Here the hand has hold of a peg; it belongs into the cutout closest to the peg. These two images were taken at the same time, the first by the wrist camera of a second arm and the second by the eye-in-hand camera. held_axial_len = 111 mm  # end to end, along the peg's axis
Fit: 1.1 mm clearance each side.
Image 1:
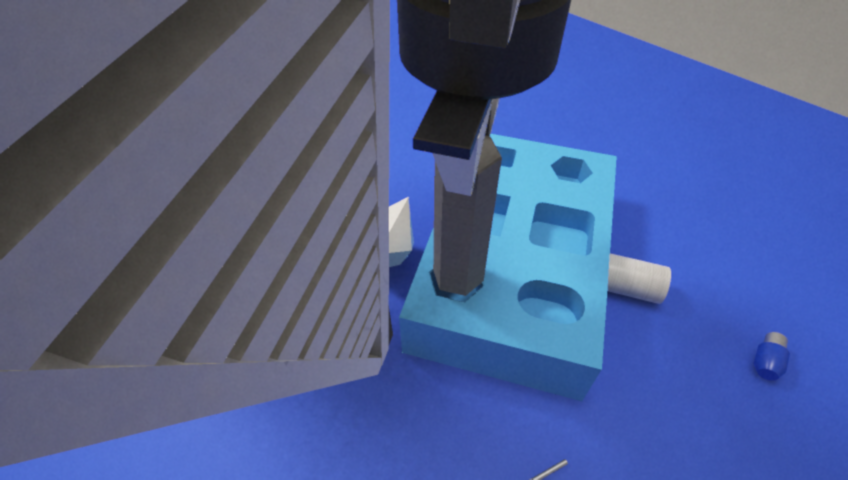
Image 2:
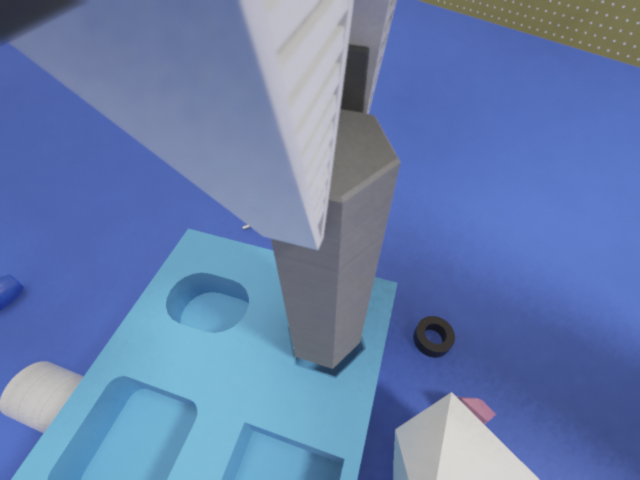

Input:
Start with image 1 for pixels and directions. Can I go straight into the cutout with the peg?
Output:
Not yet. Shift the peg 1.1 mm left. Then push it straight in.
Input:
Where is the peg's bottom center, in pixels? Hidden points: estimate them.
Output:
[458, 275]
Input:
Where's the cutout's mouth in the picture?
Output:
[456, 278]
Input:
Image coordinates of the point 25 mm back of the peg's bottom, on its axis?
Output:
[459, 253]
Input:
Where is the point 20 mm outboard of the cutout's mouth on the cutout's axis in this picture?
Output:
[457, 261]
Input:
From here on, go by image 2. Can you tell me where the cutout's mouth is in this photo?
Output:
[325, 336]
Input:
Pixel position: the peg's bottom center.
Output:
[323, 332]
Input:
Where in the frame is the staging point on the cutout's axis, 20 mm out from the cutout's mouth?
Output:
[325, 319]
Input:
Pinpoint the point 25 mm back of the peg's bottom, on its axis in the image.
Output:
[323, 309]
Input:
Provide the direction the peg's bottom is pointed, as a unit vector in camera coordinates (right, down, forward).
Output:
[0.01, 0.60, 0.80]
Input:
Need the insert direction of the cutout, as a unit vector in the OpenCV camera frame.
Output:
[0.01, 0.61, 0.80]
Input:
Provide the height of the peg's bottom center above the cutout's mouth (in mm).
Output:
4.4
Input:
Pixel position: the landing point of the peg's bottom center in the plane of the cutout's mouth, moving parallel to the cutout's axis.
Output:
[323, 335]
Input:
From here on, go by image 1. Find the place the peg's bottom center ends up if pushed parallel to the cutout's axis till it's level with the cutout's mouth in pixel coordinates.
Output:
[457, 279]
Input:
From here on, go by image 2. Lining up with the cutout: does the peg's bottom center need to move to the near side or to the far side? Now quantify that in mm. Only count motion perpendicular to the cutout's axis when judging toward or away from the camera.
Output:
0.4 mm to the near side
